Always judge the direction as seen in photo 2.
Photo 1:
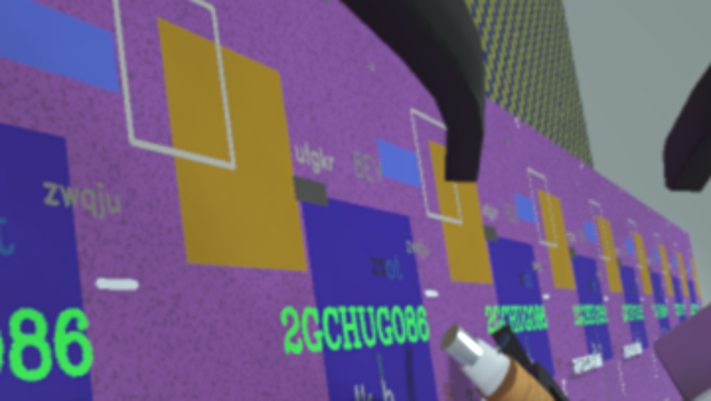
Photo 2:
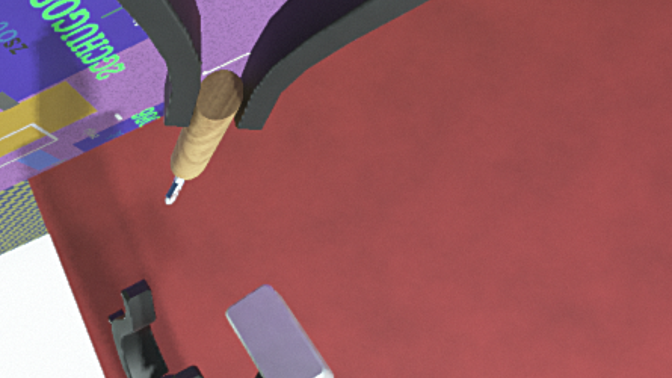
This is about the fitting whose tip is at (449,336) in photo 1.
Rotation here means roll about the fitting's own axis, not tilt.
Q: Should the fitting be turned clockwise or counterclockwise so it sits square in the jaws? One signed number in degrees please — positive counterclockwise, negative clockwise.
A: 29
